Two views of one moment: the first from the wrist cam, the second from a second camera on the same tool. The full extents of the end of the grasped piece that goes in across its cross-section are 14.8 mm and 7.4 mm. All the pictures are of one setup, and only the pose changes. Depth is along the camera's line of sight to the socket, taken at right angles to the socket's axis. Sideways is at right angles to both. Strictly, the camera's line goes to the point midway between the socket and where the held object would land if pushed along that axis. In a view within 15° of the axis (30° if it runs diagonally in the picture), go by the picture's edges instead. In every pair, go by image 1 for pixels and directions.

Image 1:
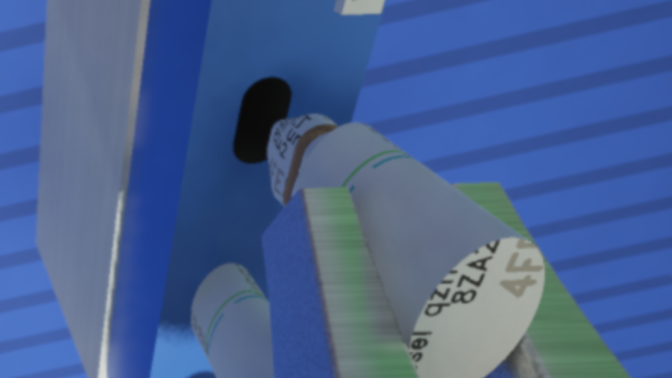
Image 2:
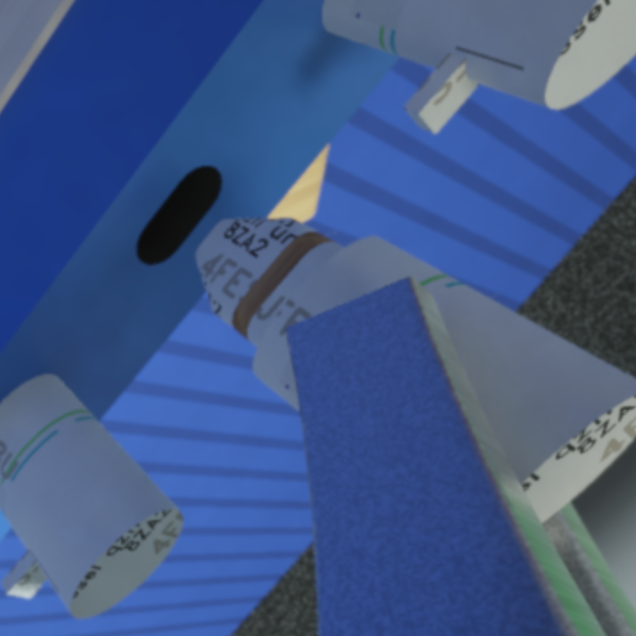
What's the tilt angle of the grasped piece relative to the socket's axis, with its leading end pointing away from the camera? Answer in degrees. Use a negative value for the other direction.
0
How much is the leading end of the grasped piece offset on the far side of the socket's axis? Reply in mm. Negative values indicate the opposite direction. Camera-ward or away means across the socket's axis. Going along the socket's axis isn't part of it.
0.0
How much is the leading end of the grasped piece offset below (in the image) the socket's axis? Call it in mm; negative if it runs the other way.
0.0
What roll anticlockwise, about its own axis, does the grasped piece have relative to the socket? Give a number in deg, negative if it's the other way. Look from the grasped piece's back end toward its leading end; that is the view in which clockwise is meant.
0
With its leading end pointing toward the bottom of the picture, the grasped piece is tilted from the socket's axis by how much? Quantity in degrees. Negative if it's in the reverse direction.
0
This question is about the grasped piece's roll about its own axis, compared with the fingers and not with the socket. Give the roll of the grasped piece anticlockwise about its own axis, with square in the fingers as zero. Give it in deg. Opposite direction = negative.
0
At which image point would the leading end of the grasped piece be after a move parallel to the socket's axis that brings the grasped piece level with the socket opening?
(261, 121)

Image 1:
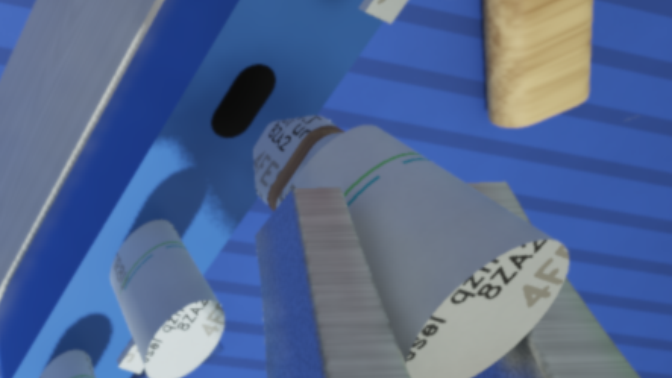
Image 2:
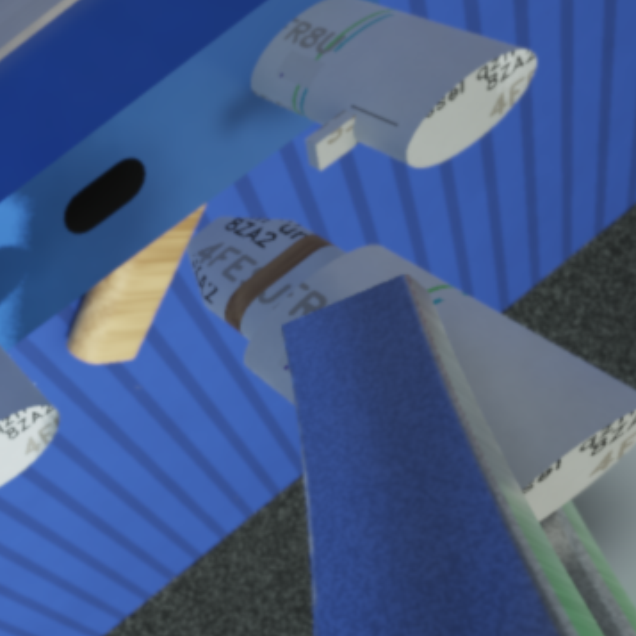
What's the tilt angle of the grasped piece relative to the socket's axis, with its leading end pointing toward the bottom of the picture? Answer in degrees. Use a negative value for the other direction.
0
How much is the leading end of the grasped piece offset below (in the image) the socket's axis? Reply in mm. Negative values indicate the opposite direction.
-3.5
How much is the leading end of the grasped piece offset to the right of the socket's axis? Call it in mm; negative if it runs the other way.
-7.0
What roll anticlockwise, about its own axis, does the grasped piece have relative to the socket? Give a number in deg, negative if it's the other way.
+2
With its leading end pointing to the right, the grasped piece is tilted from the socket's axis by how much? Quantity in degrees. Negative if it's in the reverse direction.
-3
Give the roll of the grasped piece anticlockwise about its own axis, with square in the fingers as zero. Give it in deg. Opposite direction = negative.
-22
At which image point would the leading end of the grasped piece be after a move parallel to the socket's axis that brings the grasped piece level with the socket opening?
(211, 85)

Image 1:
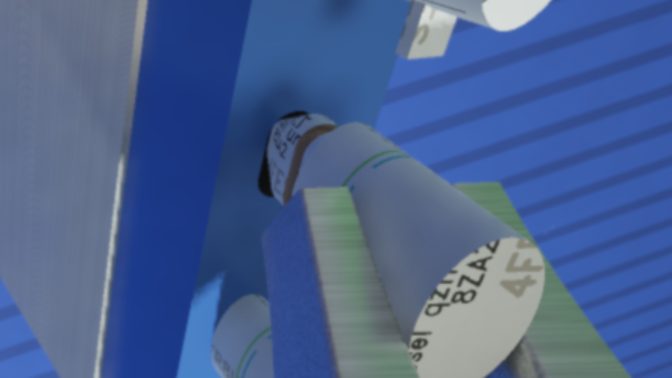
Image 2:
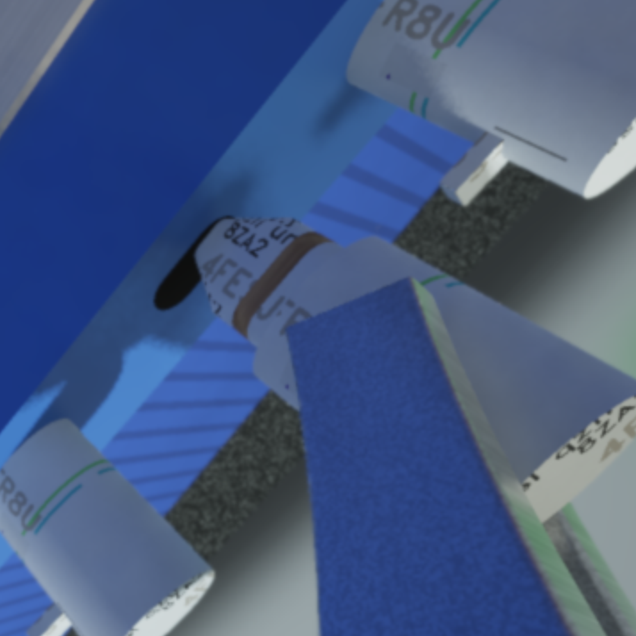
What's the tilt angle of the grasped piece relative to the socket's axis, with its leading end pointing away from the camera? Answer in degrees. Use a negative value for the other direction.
+9
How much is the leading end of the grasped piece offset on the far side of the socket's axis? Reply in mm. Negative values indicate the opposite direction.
-4.8
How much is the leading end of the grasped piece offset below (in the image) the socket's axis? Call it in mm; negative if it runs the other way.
-1.5
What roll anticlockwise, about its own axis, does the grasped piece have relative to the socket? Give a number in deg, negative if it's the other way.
0
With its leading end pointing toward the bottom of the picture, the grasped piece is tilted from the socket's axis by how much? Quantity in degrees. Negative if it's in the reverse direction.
-5
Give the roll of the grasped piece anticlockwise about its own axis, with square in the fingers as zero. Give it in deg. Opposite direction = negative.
0
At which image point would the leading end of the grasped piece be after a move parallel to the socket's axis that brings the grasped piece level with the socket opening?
(274, 135)

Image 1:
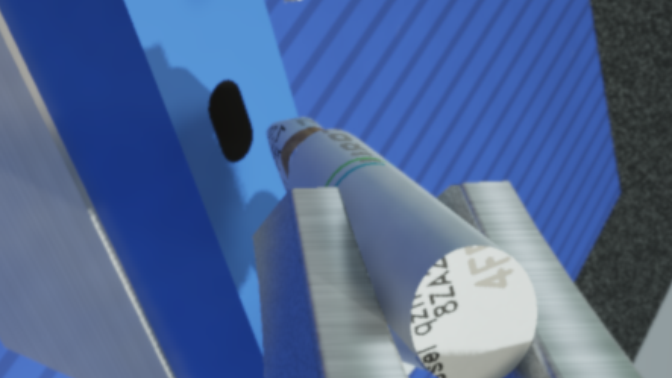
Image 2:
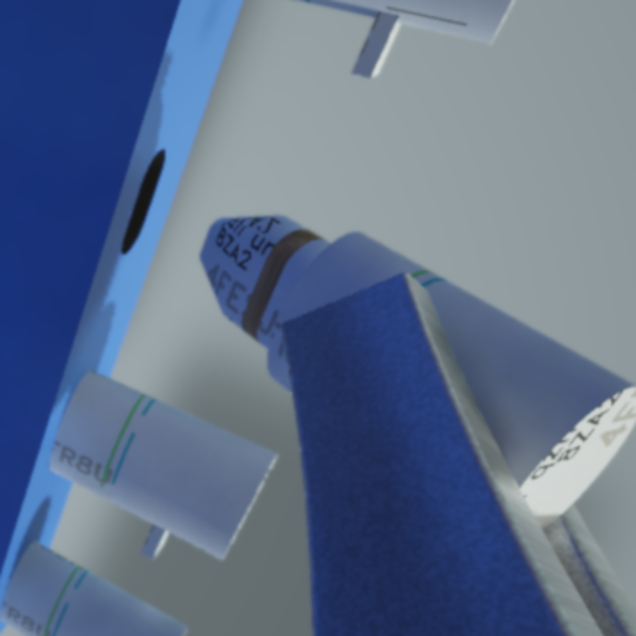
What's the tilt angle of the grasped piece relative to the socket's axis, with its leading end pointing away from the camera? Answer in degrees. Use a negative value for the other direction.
+27
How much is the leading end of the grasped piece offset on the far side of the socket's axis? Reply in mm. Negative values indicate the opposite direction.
-1.8
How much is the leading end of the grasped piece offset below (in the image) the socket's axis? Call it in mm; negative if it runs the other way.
+2.2
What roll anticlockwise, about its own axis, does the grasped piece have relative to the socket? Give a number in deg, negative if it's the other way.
+2
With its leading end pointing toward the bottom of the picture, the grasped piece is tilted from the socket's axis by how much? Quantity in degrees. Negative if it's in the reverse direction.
-20
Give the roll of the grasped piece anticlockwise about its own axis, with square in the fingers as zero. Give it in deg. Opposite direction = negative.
+29
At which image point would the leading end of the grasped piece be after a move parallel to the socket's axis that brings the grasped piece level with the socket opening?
(222, 134)
